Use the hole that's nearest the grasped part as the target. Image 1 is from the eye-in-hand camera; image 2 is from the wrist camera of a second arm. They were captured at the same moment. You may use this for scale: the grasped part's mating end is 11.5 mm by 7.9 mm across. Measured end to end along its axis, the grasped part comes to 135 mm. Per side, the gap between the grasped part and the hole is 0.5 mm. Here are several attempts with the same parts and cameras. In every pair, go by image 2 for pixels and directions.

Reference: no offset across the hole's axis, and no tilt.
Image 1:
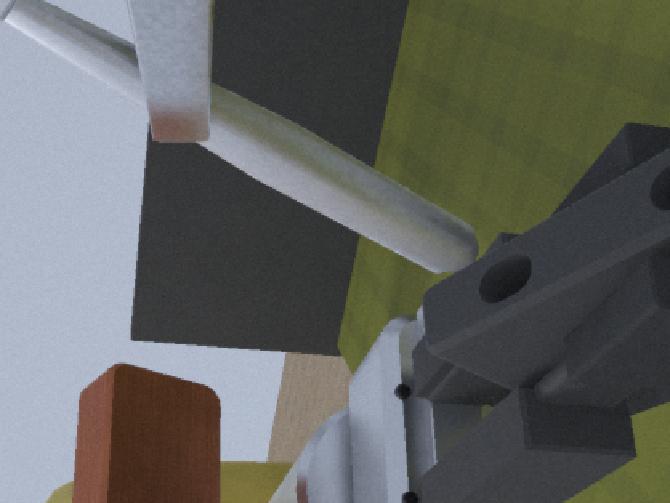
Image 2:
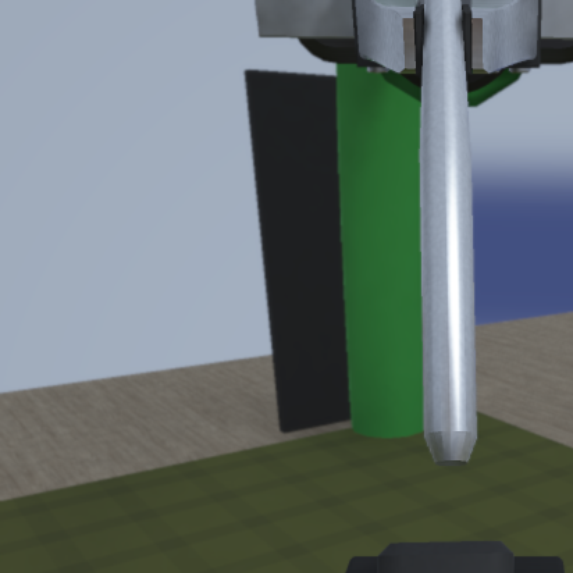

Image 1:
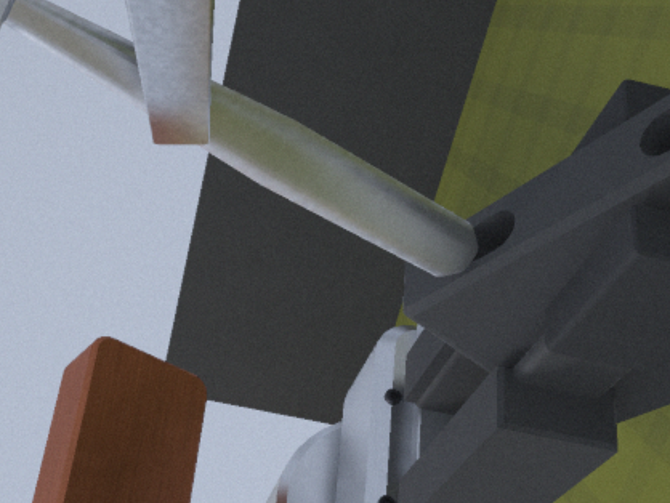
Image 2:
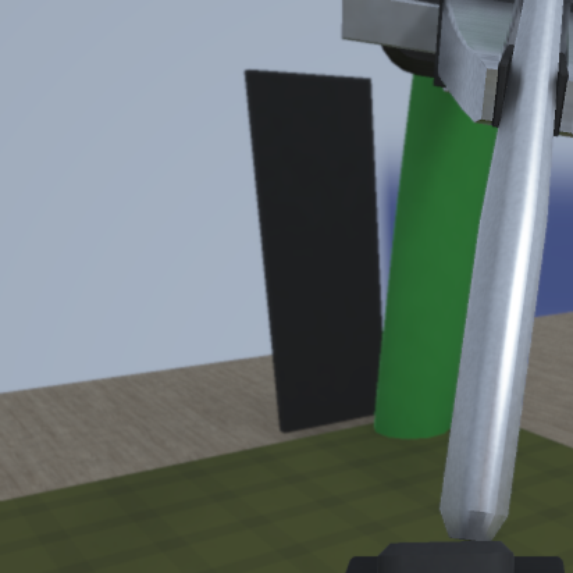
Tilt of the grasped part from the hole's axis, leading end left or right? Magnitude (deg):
left, 8.9°
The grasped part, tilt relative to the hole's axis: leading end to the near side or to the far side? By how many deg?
far side, 0.8°
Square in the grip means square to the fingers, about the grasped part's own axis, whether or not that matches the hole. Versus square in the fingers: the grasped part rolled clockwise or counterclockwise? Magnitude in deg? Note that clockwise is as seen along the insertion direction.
counterclockwise, 32.0°
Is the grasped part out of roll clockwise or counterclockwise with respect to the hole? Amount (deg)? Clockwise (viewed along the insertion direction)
counterclockwise, 32.0°
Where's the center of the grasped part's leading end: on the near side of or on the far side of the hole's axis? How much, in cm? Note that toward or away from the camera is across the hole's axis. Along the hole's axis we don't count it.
near side, 0.5 cm
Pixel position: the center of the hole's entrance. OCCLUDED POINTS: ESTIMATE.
(452, 545)
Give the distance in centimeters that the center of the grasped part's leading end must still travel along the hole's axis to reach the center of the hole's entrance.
0.1 cm

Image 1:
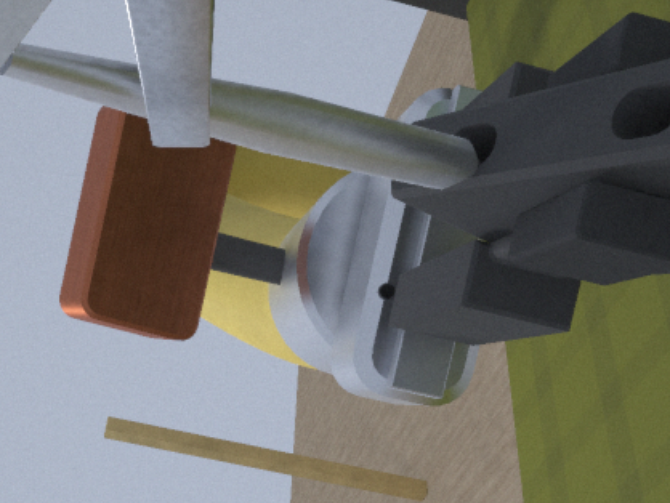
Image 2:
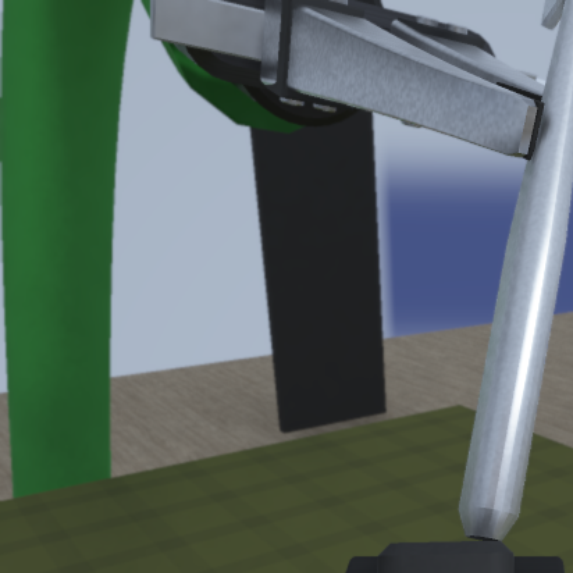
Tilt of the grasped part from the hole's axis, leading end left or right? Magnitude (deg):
left, 11.3°
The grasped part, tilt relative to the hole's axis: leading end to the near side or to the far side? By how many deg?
near side, 2.9°
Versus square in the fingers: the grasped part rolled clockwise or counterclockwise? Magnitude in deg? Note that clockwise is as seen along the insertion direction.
clockwise, 7.5°
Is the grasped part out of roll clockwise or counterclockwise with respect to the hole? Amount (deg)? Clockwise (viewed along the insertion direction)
counterclockwise, 18.7°
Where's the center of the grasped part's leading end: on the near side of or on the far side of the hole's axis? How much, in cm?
0.0 cm
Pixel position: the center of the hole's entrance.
(452, 545)
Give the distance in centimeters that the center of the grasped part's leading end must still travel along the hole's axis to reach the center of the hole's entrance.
0.1 cm

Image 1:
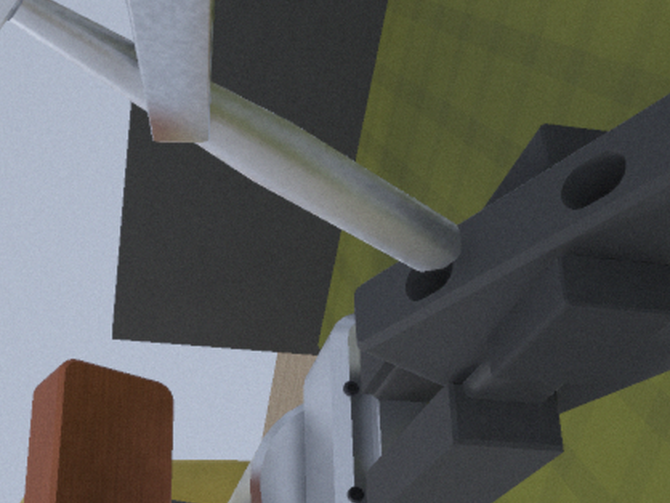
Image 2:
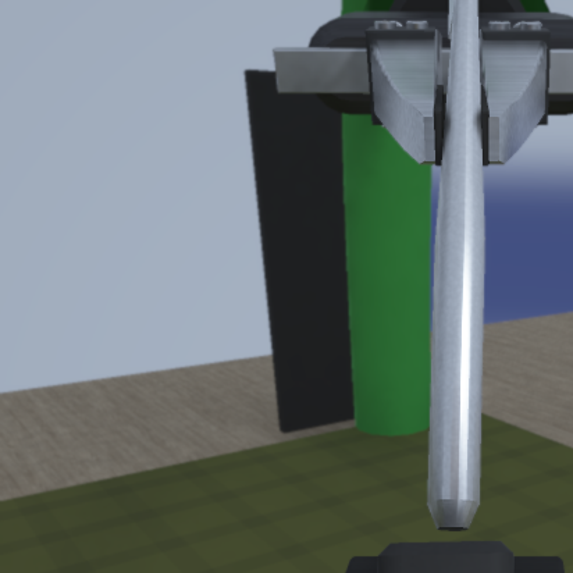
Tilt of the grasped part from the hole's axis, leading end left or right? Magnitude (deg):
left, 2.4°
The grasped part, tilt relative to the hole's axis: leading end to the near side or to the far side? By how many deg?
near side, 2.9°
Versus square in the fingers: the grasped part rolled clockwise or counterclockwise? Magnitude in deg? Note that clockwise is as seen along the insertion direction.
counterclockwise, 8.5°
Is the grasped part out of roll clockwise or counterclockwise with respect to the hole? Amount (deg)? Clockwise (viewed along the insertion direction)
counterclockwise, 8.5°
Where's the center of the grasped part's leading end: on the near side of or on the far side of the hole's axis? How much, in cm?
far side, 0.7 cm
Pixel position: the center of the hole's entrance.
(452, 545)
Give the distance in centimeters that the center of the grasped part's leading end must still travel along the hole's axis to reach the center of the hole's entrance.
0.3 cm

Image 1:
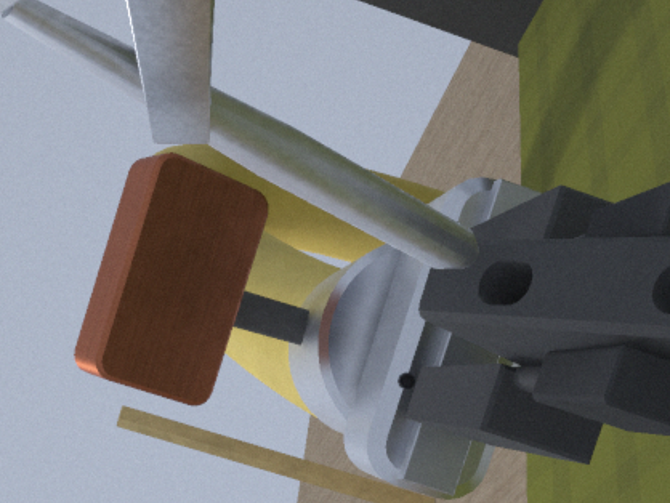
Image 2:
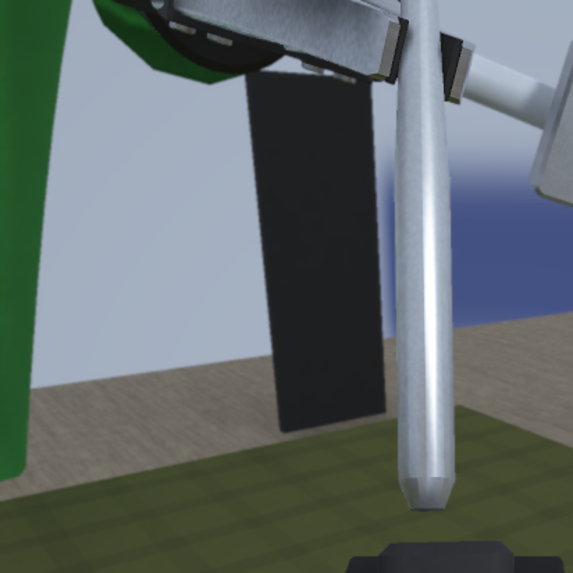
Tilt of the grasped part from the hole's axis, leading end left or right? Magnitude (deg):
0.0°
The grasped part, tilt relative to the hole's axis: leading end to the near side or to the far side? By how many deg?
0.0°
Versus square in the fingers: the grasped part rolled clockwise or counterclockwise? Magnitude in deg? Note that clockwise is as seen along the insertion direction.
clockwise, 26.6°
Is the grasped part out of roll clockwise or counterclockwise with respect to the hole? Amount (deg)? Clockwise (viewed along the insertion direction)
counterclockwise, 2.6°
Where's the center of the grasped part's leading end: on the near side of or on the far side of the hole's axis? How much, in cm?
near side, 0.7 cm
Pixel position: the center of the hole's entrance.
(452, 545)
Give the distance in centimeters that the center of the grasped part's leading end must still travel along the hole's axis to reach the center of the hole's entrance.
0.5 cm
